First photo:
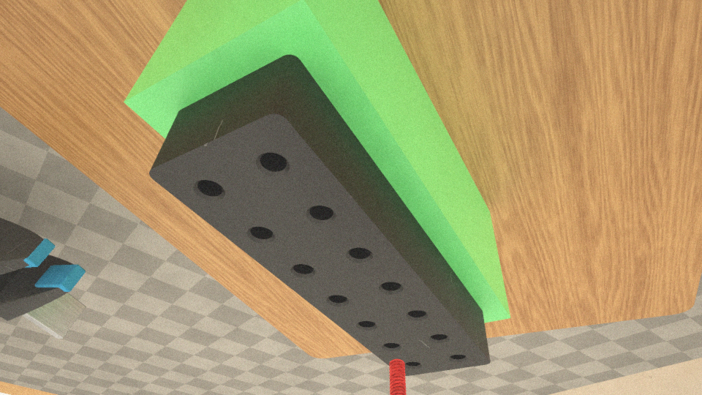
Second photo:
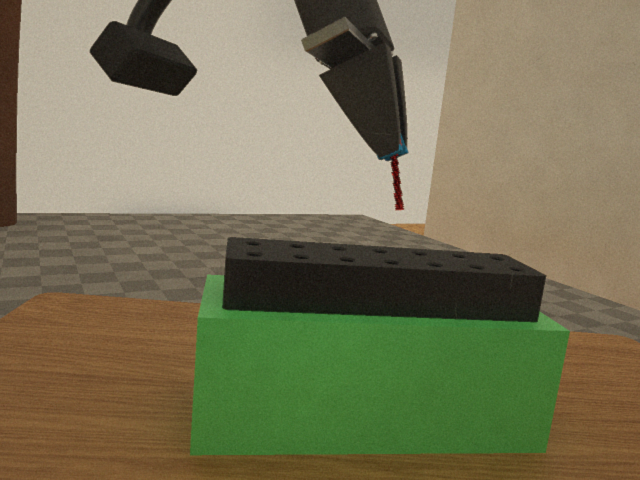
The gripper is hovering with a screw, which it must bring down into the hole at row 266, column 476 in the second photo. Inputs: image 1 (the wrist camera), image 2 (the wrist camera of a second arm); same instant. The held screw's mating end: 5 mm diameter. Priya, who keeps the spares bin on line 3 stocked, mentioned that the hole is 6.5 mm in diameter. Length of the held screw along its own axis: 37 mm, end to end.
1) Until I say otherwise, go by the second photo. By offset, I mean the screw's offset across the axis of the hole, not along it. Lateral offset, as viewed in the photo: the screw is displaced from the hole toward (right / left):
Left
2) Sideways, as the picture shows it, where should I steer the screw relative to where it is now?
Further right
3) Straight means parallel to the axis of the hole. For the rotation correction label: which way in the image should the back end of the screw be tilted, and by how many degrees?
Right, 14°
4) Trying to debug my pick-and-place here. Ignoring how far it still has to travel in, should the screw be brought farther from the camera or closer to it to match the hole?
Closer
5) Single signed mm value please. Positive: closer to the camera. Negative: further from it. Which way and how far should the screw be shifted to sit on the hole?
3.8
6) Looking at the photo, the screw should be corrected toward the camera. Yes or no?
Yes
